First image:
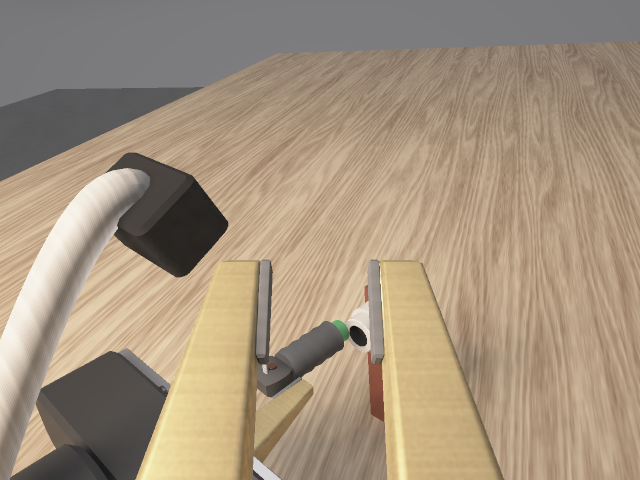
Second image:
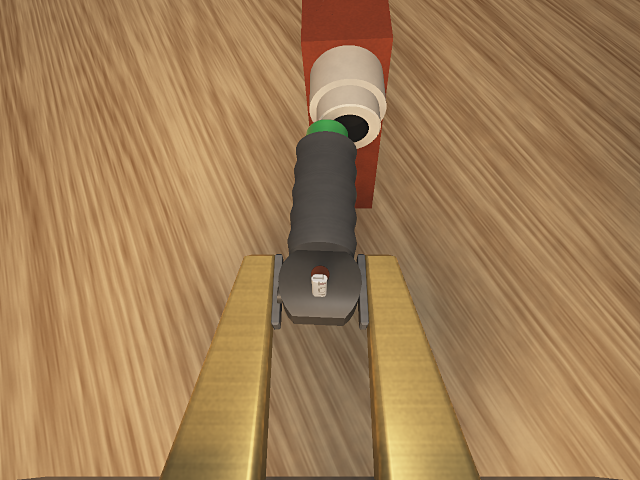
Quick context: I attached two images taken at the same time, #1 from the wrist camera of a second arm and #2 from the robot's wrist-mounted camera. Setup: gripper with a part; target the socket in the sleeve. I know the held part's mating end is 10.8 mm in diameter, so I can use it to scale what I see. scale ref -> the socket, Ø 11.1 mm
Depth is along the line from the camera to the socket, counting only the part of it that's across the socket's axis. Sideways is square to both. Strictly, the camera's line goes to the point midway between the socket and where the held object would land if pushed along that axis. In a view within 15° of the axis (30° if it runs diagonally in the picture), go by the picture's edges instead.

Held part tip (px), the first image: (341, 329)
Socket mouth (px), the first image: (358, 336)
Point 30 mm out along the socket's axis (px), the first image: (313, 369)
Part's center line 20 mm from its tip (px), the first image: (310, 350)
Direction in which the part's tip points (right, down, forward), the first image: [0.72, -0.37, 0.58]
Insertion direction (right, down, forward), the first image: [0.69, -0.38, 0.62]
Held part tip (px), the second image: (327, 133)
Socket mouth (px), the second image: (348, 129)
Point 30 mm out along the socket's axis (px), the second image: (352, 225)
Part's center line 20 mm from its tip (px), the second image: (324, 198)
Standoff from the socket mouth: 4.9 mm
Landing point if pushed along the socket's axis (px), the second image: (327, 119)
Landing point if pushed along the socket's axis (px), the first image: (348, 324)
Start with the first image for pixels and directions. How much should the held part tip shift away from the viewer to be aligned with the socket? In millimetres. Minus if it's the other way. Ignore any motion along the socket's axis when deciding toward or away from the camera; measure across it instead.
-0.9
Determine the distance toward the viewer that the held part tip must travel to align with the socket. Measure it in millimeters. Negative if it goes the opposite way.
0.9
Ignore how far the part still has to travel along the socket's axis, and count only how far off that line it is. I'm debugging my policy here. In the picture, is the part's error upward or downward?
Upward
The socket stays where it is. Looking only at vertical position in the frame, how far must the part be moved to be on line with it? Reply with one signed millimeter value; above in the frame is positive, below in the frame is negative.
-7.0 mm
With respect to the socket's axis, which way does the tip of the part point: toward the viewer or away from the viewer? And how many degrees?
2 deg toward
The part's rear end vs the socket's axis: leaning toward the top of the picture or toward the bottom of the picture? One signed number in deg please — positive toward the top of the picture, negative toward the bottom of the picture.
2
